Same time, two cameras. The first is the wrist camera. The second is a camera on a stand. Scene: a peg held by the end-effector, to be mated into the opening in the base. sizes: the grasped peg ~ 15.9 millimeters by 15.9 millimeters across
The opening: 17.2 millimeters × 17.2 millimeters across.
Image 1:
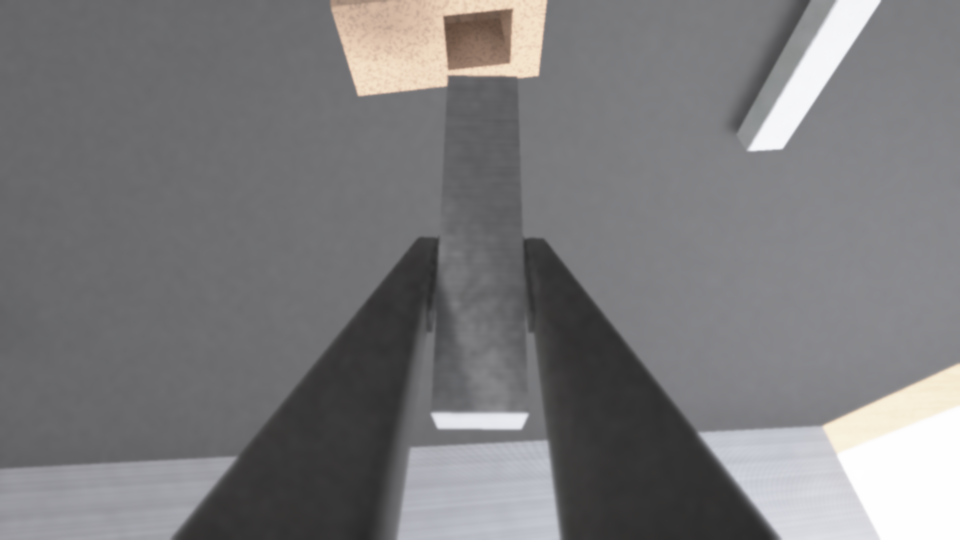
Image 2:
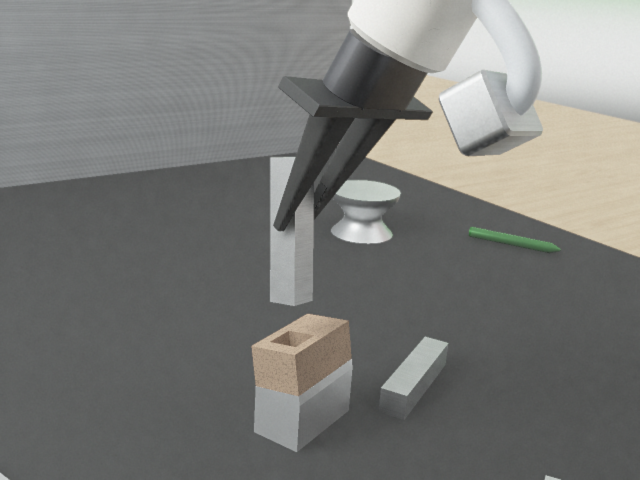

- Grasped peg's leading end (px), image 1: (482, 100)
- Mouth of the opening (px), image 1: (478, 41)
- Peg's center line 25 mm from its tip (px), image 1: (481, 187)
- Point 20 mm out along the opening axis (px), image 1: (490, 99)
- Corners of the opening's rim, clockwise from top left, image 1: (442, 15), (512, 8), (510, 63), (447, 70)
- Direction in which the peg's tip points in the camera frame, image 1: [0.00, -0.90, 0.44]
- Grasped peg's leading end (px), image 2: (291, 301)
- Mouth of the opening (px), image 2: (292, 338)
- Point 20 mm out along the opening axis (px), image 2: (288, 303)
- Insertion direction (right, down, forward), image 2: [0.08, 0.96, 0.26]
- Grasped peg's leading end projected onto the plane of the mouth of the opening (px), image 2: (294, 337)
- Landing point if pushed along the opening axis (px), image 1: (471, 40)
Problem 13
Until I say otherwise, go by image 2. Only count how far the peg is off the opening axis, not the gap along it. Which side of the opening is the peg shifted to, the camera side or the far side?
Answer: The far side, 1 mm.
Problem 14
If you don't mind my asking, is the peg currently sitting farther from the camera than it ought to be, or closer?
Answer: farther
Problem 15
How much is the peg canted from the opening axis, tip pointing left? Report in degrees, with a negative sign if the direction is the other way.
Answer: 6
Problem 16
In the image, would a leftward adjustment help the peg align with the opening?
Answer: Yes
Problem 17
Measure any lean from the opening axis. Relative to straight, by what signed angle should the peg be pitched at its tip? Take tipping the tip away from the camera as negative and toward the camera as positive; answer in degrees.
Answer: -6°
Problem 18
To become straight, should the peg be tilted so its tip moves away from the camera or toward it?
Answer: It should be tilted so its tip moves away from the camera.
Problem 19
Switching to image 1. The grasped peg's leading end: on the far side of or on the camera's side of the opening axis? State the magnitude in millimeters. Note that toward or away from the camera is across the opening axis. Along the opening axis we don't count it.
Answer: 1 mm to the camera's side
